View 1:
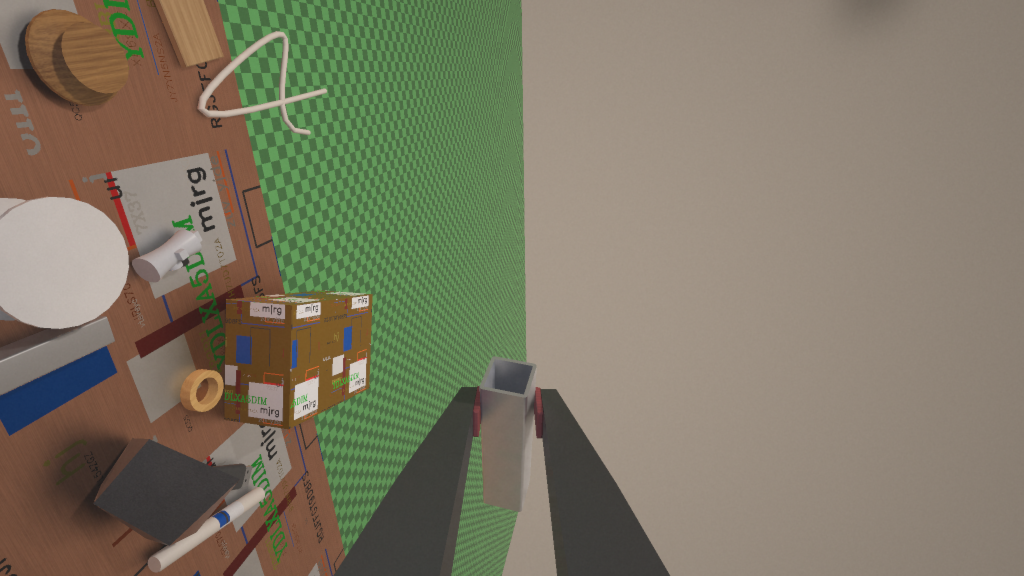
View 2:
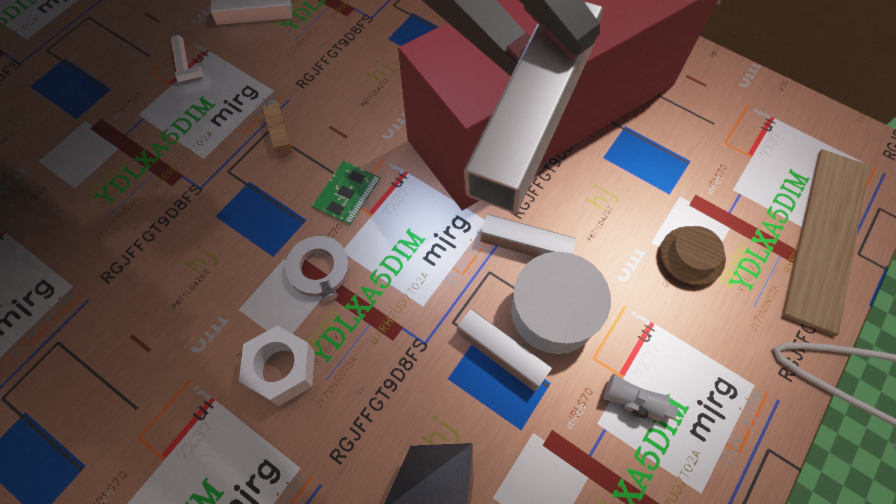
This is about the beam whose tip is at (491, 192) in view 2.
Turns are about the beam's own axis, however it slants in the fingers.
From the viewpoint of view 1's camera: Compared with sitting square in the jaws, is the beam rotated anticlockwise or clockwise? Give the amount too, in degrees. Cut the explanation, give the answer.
14° clockwise
